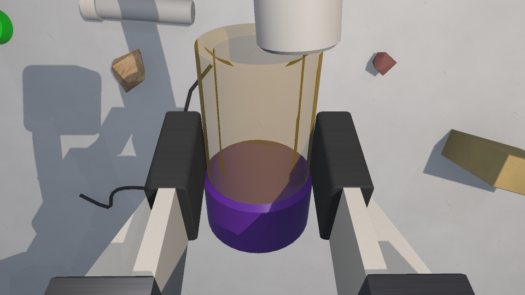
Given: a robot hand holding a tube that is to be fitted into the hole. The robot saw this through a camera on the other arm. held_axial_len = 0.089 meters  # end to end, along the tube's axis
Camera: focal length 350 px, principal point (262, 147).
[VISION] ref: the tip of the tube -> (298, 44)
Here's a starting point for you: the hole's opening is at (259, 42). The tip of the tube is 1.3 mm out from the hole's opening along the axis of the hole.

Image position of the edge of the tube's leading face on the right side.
(335, 42)
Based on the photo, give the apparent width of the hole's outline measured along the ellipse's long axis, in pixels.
94 px
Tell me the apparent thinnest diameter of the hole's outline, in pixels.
33 px
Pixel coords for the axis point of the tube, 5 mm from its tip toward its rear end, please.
(297, 22)
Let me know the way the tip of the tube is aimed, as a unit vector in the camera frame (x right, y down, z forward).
[0.07, 0.86, 0.51]
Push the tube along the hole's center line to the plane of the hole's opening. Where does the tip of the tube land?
(297, 49)
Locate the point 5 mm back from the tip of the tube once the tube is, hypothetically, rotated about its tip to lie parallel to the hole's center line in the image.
(299, 23)
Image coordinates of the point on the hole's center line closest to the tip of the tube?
(259, 37)
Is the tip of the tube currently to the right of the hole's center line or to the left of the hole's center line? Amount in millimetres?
right, 9.5 mm
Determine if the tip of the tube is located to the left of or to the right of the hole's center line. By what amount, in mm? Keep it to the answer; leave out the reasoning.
right, 9.5 mm
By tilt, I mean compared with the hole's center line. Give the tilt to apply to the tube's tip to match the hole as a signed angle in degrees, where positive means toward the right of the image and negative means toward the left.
-5°
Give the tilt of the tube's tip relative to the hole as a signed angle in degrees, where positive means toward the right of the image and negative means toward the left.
+5°
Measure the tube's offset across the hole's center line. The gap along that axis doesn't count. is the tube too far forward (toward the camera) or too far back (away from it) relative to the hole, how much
too far forward, 3.9 mm
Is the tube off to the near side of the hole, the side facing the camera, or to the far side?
near
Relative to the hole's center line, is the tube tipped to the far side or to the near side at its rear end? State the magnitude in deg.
far side, 5 deg
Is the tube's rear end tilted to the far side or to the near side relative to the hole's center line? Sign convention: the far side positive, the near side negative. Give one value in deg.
5
